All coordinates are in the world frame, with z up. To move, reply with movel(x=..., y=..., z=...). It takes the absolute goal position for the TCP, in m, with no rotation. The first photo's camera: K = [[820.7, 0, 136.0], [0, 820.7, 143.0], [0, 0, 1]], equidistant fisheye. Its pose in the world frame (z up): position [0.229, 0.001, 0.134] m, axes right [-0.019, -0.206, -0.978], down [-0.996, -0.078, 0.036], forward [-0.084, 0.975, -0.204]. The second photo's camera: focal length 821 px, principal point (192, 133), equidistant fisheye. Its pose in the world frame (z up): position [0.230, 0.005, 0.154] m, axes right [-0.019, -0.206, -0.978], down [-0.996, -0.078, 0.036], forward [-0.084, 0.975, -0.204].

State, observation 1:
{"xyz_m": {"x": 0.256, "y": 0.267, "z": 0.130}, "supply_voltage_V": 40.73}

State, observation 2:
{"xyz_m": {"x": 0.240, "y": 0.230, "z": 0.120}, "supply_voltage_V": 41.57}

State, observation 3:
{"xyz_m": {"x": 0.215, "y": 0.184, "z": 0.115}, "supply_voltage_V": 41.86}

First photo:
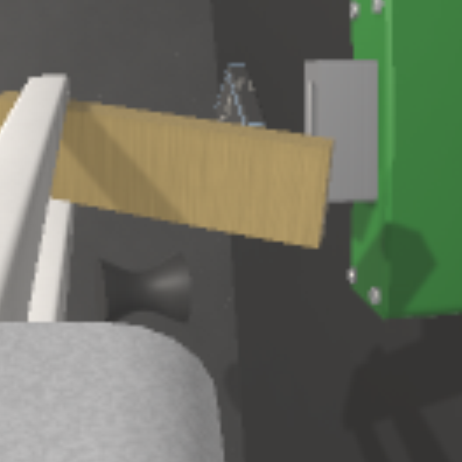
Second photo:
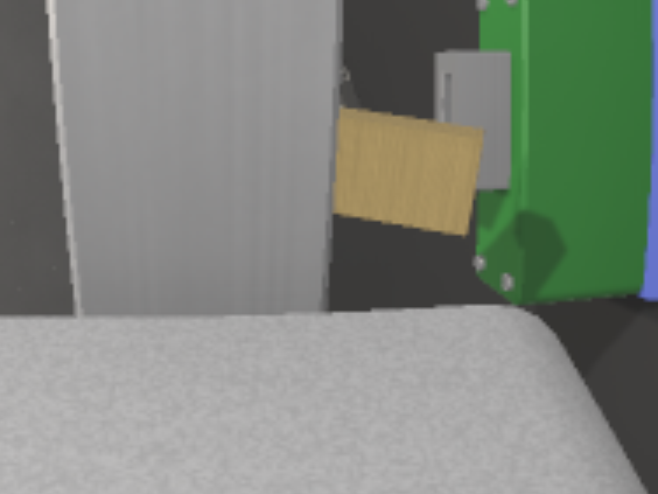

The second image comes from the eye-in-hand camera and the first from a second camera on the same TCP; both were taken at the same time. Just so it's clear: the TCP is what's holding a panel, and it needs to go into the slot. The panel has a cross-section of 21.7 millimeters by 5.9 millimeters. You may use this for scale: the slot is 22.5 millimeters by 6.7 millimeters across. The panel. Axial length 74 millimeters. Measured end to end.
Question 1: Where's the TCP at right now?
{"x": 0.215, "y": 0.184, "z": 0.115}
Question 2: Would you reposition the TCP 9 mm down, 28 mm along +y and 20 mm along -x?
movel(x=0.195, y=0.212, z=0.106)
